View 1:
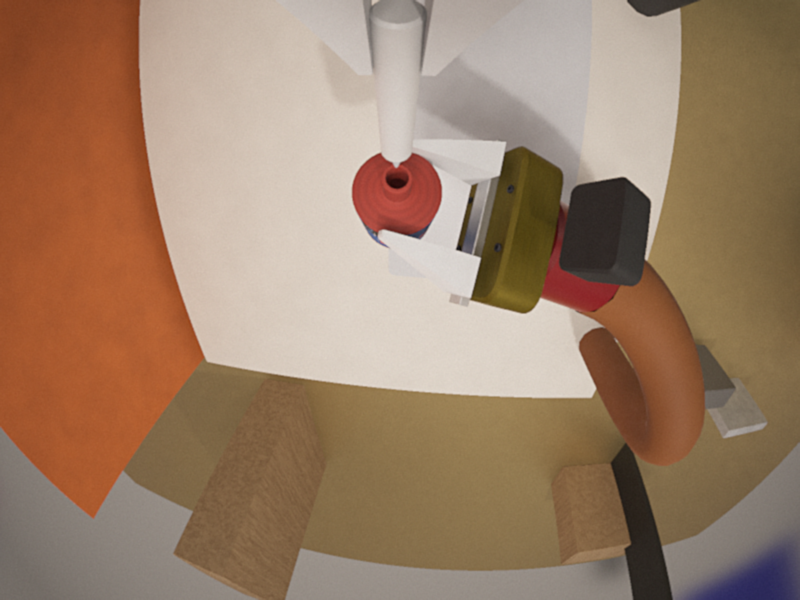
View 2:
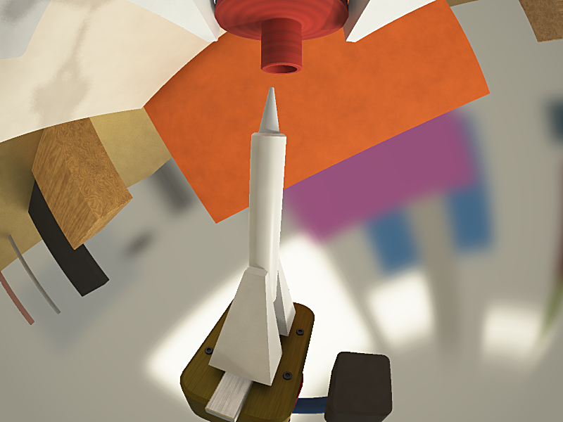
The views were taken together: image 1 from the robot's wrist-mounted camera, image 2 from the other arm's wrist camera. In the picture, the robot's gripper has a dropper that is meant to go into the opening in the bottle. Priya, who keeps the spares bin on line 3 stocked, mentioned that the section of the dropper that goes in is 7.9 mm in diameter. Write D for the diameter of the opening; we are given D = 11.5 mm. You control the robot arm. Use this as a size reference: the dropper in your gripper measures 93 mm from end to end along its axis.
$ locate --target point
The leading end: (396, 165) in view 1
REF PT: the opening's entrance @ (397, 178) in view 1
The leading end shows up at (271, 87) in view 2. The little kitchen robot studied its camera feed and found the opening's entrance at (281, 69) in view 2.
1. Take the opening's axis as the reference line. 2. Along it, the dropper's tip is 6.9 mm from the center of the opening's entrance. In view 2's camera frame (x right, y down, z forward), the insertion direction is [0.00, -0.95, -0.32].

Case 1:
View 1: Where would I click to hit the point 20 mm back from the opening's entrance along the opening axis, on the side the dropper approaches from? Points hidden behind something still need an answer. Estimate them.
(397, 163)

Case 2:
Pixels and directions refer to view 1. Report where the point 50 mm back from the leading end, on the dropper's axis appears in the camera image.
(396, 107)

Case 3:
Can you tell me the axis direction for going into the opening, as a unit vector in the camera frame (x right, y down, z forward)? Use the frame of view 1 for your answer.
[-0.01, -0.04, 1.00]

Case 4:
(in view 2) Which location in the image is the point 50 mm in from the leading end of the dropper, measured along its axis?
(265, 214)

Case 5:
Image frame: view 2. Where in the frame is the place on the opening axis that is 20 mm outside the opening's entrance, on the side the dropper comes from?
(281, 121)

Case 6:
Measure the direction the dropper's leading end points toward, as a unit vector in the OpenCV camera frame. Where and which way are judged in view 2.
[0.06, -0.94, -0.33]

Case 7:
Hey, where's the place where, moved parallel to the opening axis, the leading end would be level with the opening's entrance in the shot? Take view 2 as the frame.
(271, 70)

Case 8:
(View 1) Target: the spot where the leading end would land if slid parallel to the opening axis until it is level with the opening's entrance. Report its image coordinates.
(396, 170)

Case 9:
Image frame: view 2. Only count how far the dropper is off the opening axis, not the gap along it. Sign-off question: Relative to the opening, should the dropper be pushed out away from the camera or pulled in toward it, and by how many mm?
In toward the camera, 1.4 mm

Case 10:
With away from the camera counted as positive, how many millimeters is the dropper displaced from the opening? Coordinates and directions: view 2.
1.4 mm

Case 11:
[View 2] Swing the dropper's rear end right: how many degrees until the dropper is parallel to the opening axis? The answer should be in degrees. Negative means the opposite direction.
3

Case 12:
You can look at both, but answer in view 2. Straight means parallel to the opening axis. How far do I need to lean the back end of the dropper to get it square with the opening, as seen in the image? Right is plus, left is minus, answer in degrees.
3°

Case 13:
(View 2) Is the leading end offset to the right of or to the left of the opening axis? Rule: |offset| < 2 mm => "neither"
Left

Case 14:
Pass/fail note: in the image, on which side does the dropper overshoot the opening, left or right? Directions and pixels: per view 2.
Left

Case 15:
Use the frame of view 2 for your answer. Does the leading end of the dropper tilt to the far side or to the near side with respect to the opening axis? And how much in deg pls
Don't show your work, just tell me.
Near side, 1 degree

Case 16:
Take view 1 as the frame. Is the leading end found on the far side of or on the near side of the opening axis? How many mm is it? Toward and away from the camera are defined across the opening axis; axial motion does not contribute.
Far side, 3.8 mm

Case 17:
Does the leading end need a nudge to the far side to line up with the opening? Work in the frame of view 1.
No
